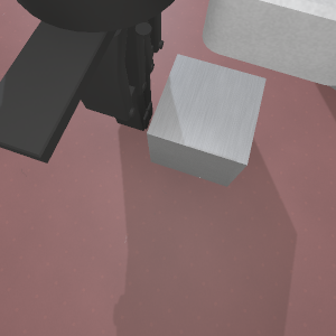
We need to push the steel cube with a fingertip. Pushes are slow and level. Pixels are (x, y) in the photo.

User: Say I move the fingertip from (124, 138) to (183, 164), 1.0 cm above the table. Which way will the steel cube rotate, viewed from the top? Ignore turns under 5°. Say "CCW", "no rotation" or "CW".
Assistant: CCW

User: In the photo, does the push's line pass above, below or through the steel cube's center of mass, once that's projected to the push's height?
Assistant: Below it

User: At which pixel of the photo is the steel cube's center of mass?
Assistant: (203, 123)

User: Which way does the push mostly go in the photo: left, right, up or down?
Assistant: right
